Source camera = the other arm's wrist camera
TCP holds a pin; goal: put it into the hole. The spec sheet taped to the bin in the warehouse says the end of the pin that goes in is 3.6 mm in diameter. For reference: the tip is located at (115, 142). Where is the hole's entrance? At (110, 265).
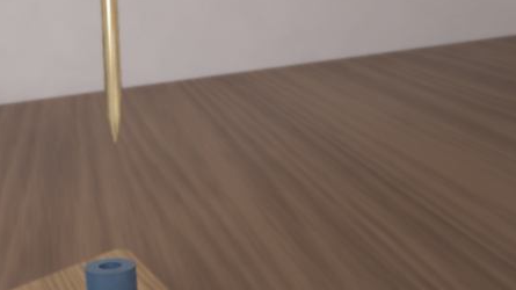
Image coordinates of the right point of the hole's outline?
(121, 264)
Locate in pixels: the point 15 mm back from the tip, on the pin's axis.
(112, 68)
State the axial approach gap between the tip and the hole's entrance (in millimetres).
28.1
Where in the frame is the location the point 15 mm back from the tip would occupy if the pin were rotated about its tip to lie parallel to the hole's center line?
(109, 67)
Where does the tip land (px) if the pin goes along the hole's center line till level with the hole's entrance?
(125, 268)
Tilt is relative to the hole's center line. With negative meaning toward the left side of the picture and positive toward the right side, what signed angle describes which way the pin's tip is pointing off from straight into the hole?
-2°
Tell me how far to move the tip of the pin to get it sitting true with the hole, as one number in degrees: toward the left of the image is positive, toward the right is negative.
-2°
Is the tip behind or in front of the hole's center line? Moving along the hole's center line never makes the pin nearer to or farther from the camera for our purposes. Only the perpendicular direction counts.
in front
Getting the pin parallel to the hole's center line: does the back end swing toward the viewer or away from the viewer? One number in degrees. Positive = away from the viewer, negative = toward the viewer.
-3
